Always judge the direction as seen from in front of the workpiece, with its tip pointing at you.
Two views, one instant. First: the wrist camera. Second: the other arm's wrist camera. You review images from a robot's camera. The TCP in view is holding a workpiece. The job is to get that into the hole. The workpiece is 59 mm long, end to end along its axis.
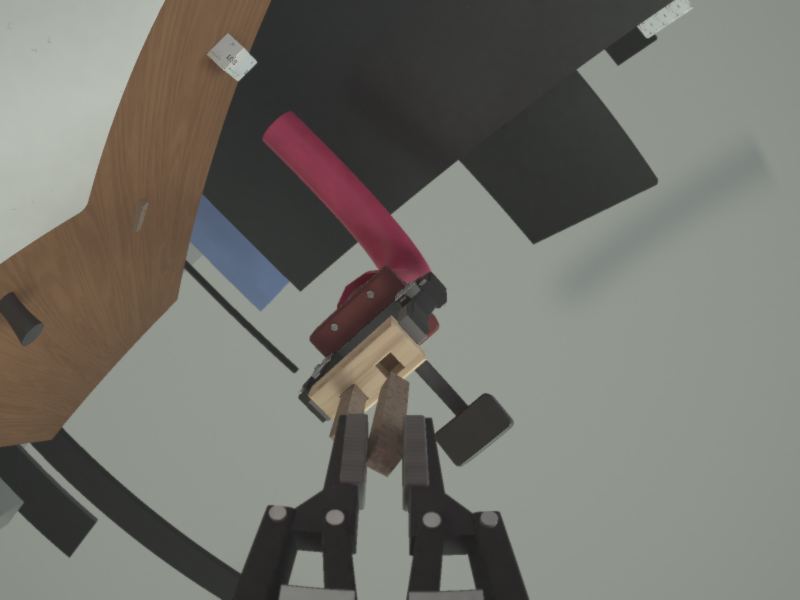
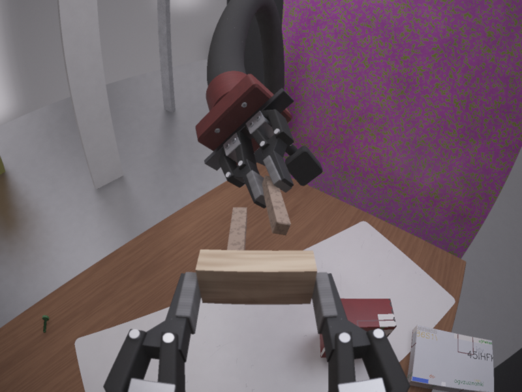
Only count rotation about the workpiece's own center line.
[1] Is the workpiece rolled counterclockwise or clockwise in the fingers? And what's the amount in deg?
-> counterclockwise, 29°

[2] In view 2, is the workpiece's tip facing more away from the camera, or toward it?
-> toward

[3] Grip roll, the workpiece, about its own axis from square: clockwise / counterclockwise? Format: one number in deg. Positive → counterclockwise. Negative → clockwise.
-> +29
